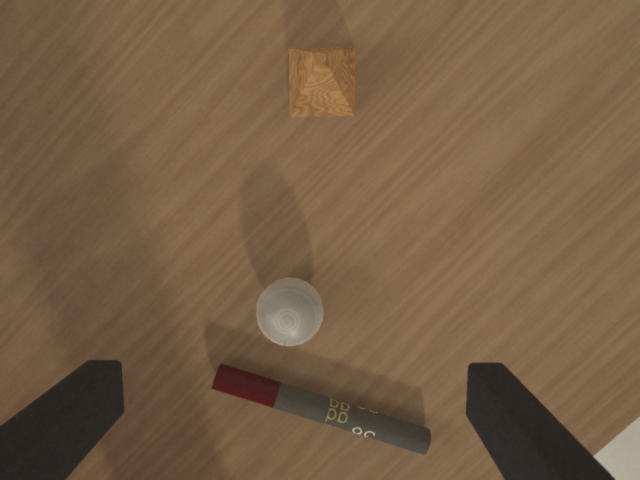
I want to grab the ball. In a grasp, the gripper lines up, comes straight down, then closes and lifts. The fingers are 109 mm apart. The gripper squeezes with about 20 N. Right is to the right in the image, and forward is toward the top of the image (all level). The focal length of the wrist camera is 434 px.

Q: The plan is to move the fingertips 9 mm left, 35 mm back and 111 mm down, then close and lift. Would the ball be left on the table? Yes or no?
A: Yes

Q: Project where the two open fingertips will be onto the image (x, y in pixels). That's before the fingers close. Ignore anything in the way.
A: (200, 354) and (387, 355)

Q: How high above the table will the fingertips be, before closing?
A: 26 mm
